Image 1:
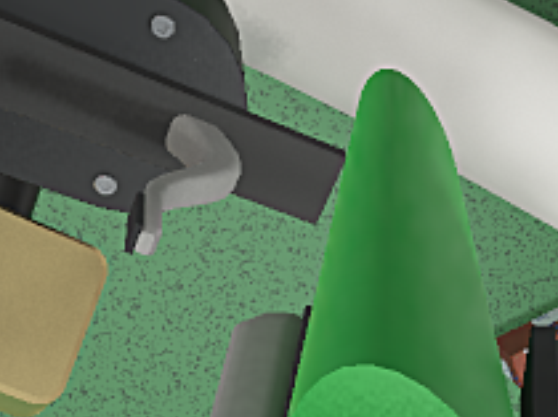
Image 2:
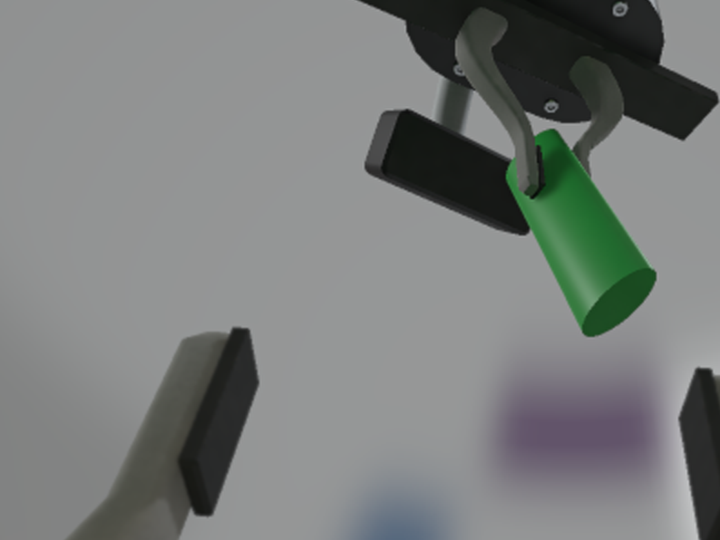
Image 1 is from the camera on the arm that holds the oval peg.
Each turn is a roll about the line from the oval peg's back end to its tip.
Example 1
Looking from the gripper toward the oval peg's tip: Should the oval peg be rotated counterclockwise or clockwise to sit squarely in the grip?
clockwise

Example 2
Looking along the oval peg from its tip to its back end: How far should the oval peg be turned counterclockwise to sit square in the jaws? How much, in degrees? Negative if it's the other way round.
20

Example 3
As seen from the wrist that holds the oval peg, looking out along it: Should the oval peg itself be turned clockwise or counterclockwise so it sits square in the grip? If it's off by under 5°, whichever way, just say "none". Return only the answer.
clockwise

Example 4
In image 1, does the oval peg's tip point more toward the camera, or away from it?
away
